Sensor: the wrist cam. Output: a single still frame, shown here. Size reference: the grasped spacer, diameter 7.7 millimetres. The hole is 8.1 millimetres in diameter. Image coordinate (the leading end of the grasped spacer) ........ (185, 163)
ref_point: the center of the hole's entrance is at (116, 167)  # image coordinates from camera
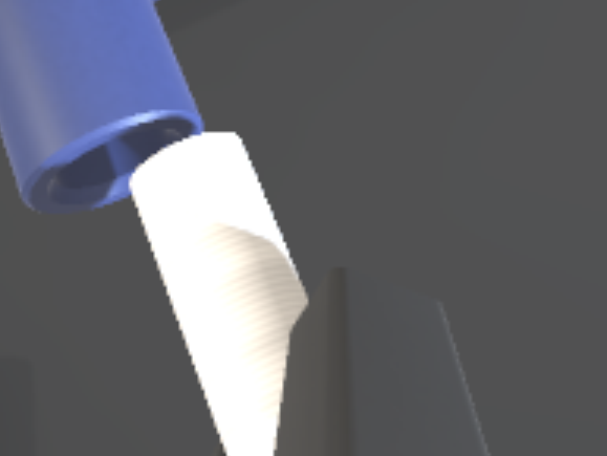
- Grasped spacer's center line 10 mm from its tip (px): (242, 308)
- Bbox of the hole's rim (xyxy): [59, 135, 172, 198]
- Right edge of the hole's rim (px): (172, 142)
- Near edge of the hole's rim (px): (107, 146)
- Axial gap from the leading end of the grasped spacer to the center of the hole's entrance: 2.7 mm
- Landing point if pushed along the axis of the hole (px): (171, 127)
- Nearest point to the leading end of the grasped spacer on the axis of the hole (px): (130, 203)
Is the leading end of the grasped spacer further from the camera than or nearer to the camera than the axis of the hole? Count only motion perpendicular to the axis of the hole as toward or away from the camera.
Nearer
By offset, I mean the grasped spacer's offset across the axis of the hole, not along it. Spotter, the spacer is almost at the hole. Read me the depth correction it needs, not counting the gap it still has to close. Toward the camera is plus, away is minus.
-2.8 mm
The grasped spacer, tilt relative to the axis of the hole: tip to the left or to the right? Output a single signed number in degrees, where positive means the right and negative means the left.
1
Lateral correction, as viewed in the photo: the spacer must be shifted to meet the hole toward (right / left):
Left
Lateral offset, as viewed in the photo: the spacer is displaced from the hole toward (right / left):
Right
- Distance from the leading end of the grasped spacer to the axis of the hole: 5.1 mm
